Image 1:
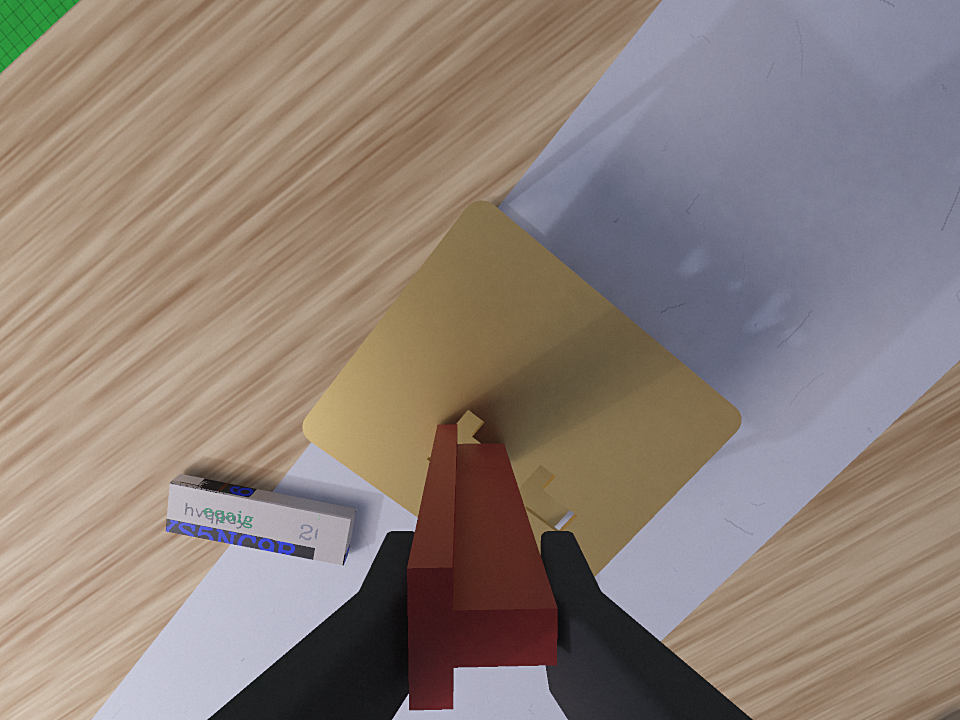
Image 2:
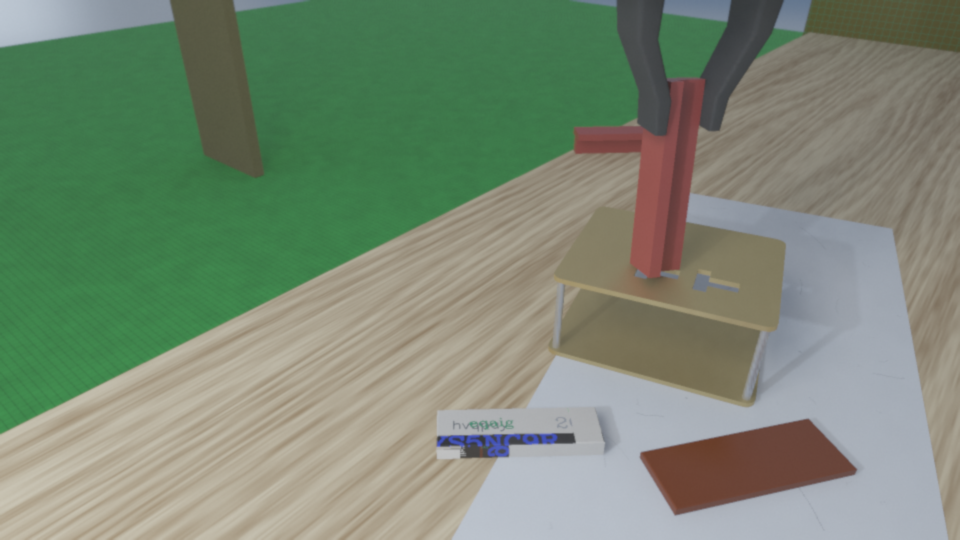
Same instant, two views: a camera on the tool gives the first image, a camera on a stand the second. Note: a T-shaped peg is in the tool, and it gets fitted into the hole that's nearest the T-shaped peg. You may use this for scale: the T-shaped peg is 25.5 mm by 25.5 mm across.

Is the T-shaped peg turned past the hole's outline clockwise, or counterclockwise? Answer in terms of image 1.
counterclockwise
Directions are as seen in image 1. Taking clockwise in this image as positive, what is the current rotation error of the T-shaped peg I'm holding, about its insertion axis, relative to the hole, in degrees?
-39°
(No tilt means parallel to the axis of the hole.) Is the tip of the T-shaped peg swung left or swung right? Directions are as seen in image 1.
It's swung left.
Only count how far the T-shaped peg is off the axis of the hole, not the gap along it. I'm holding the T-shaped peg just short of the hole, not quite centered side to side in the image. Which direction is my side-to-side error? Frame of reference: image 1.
Leftward.
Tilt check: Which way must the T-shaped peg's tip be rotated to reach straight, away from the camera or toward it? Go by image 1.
The tip must be rotated 9° toward the camera.
